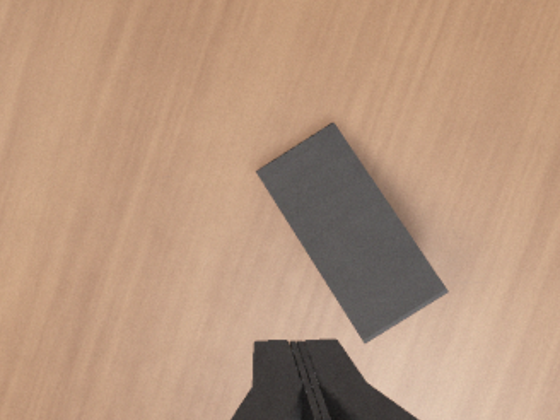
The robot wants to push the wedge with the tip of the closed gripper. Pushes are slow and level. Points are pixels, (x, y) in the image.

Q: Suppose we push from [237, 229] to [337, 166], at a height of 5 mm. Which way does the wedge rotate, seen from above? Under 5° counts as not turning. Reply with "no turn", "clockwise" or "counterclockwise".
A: clockwise

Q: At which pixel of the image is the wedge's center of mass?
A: [359, 247]
